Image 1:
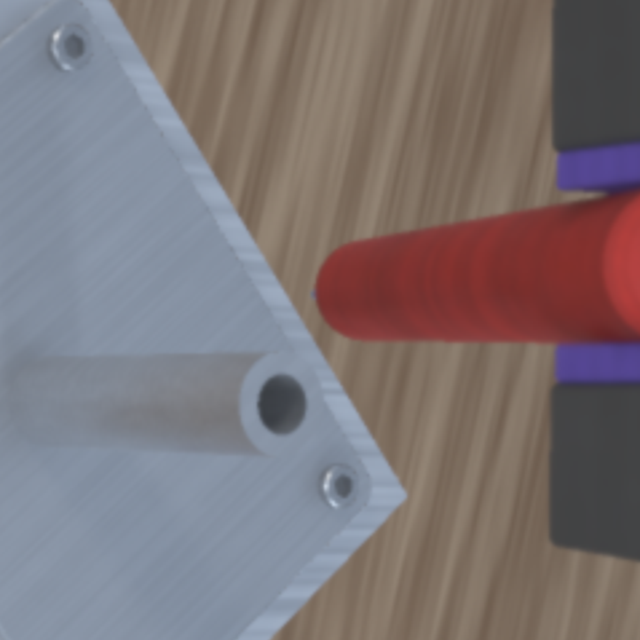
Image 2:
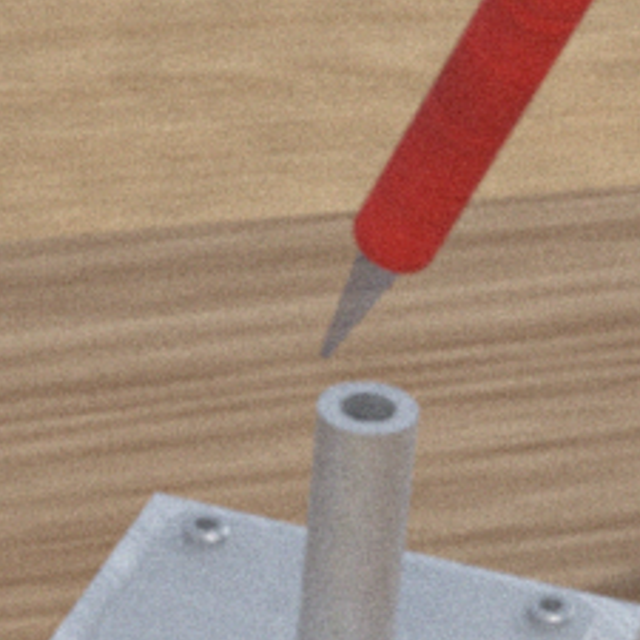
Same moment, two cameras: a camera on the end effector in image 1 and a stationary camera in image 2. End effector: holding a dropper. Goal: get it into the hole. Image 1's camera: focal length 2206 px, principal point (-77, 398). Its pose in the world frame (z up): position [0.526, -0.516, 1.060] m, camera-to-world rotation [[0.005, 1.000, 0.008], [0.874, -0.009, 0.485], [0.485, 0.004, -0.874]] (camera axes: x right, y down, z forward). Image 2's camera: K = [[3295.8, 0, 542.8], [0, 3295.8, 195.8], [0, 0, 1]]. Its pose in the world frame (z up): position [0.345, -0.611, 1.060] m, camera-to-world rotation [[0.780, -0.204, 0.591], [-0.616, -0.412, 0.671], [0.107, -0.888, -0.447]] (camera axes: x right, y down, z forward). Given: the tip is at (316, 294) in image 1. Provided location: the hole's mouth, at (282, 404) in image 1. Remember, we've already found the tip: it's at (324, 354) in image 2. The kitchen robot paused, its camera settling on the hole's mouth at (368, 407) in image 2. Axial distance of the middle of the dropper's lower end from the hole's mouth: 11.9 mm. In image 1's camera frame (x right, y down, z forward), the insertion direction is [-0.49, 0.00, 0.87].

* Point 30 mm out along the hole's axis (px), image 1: (496, 406)
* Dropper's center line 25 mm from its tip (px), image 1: (380, 289)
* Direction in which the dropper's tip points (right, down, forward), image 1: [-0.03, -0.03, 1.00]
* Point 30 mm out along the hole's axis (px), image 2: (393, 150)
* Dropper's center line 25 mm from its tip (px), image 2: (415, 202)
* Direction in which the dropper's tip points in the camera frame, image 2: [-0.39, 0.61, 0.69]
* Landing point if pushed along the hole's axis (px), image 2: (314, 456)
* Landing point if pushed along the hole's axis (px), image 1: (238, 298)
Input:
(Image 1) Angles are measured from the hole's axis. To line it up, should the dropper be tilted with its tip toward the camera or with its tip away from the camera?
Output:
Tilt it 27.1° with its tip toward the camera.
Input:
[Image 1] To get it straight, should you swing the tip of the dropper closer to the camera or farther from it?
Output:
closer
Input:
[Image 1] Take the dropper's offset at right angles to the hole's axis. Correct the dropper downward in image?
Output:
Yes
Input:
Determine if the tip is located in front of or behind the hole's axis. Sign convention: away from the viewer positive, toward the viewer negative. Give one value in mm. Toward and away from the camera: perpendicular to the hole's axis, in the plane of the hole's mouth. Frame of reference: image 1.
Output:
-5.1
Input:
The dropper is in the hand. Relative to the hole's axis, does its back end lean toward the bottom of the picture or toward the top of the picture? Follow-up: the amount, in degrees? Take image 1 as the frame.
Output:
Down, 0.7°
